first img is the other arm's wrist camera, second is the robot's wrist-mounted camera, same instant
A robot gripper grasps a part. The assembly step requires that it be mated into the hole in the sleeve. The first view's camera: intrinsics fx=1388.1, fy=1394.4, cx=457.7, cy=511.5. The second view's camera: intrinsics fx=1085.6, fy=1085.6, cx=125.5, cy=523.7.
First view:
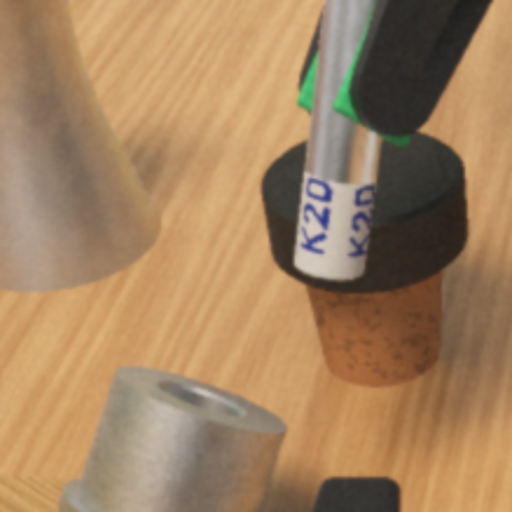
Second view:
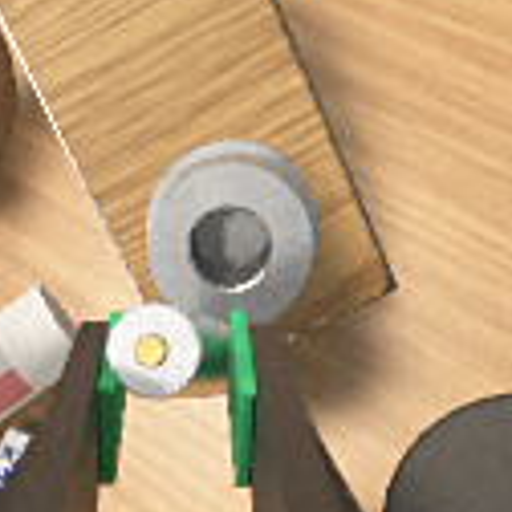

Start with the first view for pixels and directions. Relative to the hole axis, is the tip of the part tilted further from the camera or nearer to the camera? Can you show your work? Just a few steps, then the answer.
If it were straight, the part would be seen about 86° from end-on
It's seen about 72° from end-on
Its tail end leans 86 - 72 = 14° nearer to the camera, so its tip points further from the camera
So: Further
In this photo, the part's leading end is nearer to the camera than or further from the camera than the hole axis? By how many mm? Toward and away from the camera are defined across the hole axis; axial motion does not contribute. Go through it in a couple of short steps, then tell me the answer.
Tip at (328, 269), hole at (202, 398)
Gap along the axis ≈ 24.4 mm
Pushed straight in, it lands at (276, 419)
Its miss has a component of 4.5 px further from the camera
Scale that way ≈ 1.23 px/mm
Offset = 4.5 / 1.23 = 3.7 mm
So: Further, 3.7 mm
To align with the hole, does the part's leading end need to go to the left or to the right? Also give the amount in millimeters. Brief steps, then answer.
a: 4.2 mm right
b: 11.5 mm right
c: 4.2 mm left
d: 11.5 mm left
Tip at (328, 269), hole at (202, 398)
Gap along the axis ≈ 24.4 mm
Pushed straight in, it lands at (276, 419)
Its miss has a component of 76.3 px to the right
Scale that way ≈ 6.65 px/mm
Offset = 76.3 / 6.65 = 11.5 mm
So: d
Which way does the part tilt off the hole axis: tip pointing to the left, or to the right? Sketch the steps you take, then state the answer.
Tip at (328, 269)
30 mm back along its center line: (354, 65)
If it were straight, that would be at (396, 74)
The difference has a component of 43.6 px to the left
At about 7.04 px/mm, that's 43.6 / 7.04 = 6.2 mm
Its tail end leans asin(6.2 / 30) = 12° that way, so its tip points to the right
So: Right
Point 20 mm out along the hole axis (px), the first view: (245, 272)
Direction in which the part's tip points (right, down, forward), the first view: [-0.16, 0.88, 0.45]
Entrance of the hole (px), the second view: (229, 249)
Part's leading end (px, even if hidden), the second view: (218, 360)
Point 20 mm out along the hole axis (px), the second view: (226, 272)
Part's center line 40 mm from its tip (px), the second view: (160, 352)
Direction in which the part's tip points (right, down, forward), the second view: [0.24, -0.12, 0.96]
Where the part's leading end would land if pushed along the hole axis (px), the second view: (222, 322)
